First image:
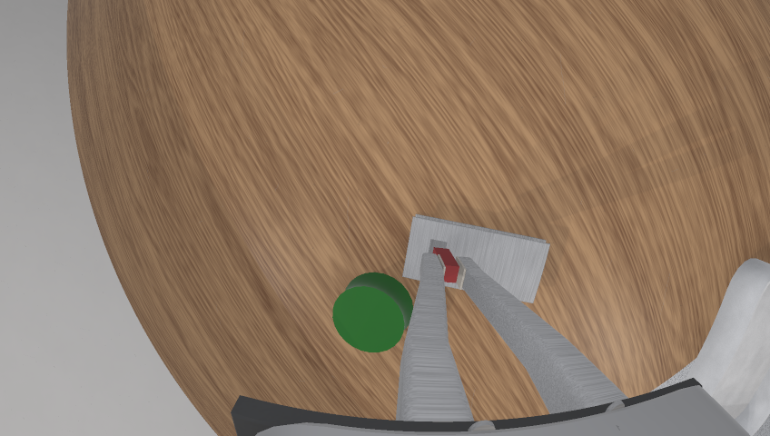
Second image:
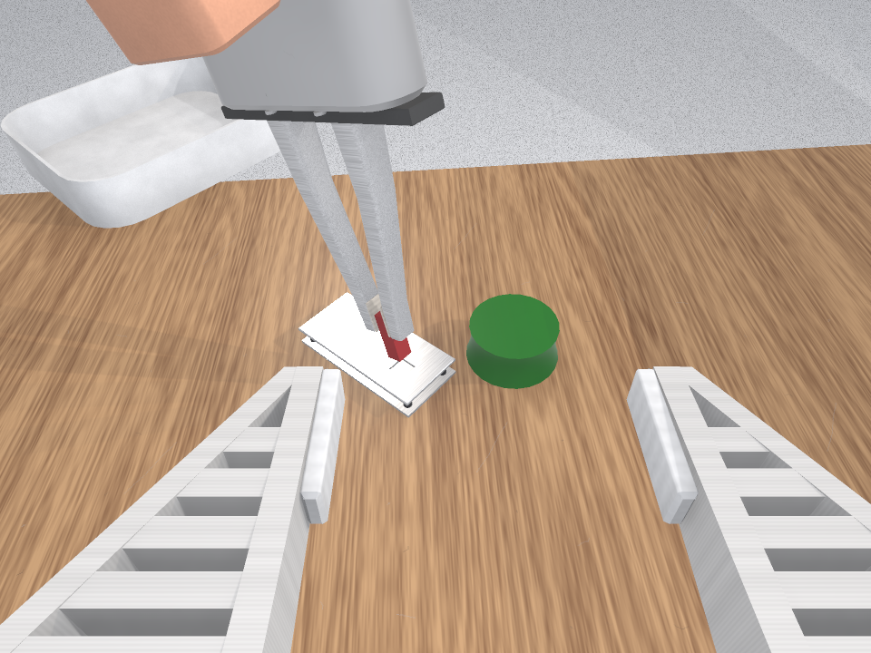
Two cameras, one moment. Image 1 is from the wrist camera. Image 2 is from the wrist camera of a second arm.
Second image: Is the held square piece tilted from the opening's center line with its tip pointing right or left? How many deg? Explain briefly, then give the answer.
Tip at (399, 354)
10 mm back along its center line: (395, 340)
If it were straight, that would be at (398, 342)
The difference has a component of 2.8 px left
At about 1.86 px/mm, that's 2.8 / 1.86 = 1.5 mm
Its tail end leans asin(1.5 / 10) = 9° that way, so its tip points right
Answer: right, 9°

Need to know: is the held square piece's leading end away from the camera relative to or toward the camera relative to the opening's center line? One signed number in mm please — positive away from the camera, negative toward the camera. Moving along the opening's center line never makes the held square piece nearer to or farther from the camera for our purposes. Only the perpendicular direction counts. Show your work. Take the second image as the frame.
The second image: tip at (399, 354), opening at (402, 367)
The first image: tip at (440, 255), opening at (437, 248)
Let g be the gap along the axis, d the offset away from the second image's camera, and s the offset to the right in the second image
s ≈ -0.4 mm
In the second image it looks 7.1 mm out along the axis: 0.64 g + 0.77 d = 7.1
In the first image it looks 2.9 mm across the axis (right is positive): 0.85 d - 0.53 s = 2.9
Solving: g = 7.3 mm, d = 3.2 mm
Answer: 3.2

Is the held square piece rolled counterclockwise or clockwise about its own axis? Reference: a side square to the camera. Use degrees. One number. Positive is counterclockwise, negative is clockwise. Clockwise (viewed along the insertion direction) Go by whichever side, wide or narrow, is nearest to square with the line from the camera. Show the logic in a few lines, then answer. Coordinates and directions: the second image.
Across its tip, its midline runs from (394, 359) to (405, 349)
Square to the camera, that would run from (391, 357) to (408, 352)
So it's rolled about 36° counterclockwise
Answer: 36

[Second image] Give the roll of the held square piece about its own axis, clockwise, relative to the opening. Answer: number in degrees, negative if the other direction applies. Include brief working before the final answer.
Across its tip, its midline runs from (394, 359) to (405, 349)
Matched to the opening, that would run from (394, 359) to (405, 350)
So it's rolled about 1° counterclockwise
Answer: -1

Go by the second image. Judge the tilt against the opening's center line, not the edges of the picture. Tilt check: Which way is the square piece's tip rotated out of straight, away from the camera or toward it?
The tip is rotated 13° toward the camera.

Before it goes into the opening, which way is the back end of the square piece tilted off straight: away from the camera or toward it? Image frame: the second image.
The back end is tilted 13° away from the camera.
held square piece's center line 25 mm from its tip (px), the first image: (447, 271)
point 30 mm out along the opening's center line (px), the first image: (432, 262)
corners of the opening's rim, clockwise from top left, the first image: (430, 238), (447, 242), (444, 258), (427, 254)
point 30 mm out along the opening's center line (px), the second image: (397, 330)
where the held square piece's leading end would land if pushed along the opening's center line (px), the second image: (401, 363)
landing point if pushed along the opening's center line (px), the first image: (441, 252)
